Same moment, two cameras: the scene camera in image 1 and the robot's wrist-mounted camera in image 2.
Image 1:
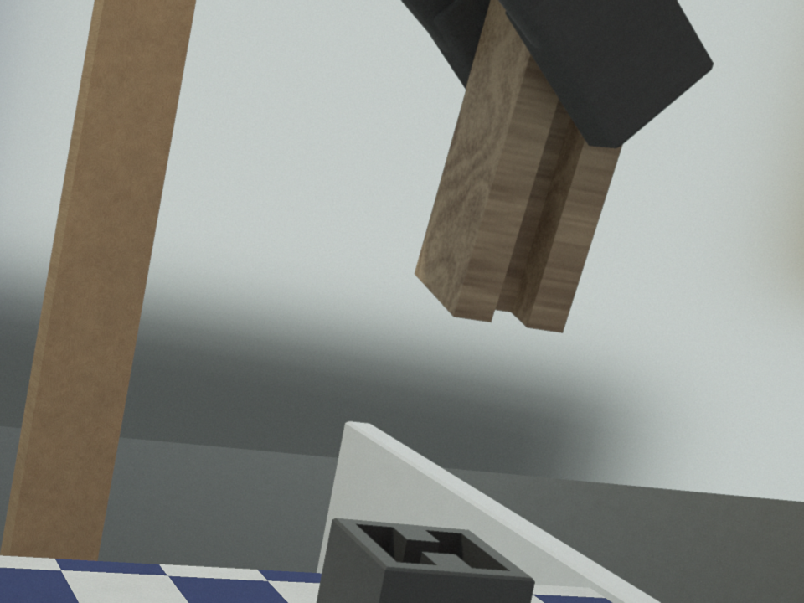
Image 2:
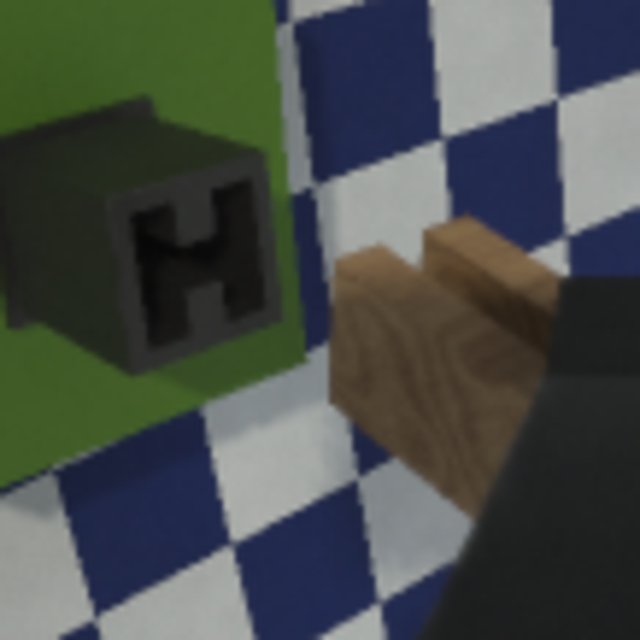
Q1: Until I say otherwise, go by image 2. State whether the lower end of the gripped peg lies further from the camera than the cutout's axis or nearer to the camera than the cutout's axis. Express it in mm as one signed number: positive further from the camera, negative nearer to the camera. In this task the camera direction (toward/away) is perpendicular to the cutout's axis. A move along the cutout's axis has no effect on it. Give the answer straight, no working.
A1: 0.4

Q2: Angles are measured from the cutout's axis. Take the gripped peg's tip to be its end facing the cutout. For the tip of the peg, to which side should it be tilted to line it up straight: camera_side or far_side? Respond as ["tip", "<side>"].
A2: ["tip", "far_side"]

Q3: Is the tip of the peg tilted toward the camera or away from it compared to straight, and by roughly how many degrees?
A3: Toward the camera, 7°

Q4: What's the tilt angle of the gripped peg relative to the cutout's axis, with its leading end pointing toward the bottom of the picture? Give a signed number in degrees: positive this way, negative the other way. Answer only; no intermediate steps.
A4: -11

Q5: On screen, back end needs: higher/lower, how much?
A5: Higher, 11°

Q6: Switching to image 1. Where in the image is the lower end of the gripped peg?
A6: [486, 303]

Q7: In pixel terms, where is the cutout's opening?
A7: [431, 546]

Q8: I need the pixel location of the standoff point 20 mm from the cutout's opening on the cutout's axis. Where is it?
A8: [457, 411]

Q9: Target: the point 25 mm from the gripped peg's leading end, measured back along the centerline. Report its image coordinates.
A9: [536, 136]

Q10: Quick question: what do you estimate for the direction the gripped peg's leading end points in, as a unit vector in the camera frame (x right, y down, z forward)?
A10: [-0.26, 0.92, 0.29]

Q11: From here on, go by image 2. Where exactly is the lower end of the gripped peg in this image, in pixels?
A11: [396, 307]

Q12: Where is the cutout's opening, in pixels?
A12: [200, 263]

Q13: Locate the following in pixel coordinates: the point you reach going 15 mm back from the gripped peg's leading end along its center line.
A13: [491, 376]

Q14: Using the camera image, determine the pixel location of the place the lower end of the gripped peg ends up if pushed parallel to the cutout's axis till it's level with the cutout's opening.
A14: [215, 235]

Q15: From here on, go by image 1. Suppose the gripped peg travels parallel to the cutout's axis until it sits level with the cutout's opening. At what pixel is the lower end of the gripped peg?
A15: [439, 542]
